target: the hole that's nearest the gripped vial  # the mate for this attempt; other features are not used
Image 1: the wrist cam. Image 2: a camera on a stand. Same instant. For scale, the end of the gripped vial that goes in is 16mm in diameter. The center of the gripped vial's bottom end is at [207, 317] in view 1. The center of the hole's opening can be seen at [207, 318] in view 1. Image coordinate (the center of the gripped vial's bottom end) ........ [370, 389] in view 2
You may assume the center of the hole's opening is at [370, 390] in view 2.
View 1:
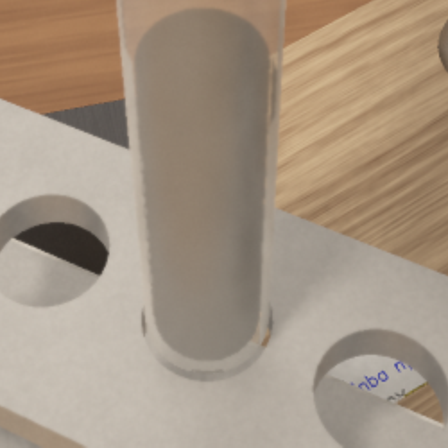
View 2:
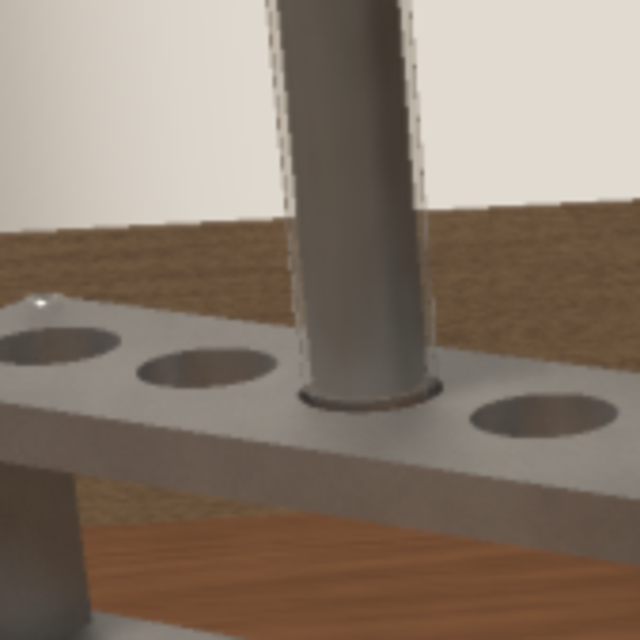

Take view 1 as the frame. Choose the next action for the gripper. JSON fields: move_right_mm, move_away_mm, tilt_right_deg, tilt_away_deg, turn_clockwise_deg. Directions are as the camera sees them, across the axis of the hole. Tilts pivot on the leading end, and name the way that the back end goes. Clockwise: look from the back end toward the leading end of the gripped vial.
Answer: {"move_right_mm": 0.0, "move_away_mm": 0.0, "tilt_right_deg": 0, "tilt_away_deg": 0, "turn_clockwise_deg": 0}
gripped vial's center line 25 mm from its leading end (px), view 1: [205, 214]
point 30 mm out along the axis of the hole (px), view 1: [204, 192]
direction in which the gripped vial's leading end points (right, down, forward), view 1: [0.01, 0.70, 0.72]
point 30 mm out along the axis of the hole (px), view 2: [349, 130]
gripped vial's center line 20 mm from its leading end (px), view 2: [356, 218]
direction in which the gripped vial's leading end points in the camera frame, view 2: [0.02, 0.90, 0.44]
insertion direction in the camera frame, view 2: [0.02, 0.90, 0.44]
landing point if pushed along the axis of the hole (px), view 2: [370, 390]
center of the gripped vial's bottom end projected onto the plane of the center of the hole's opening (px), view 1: [207, 318]
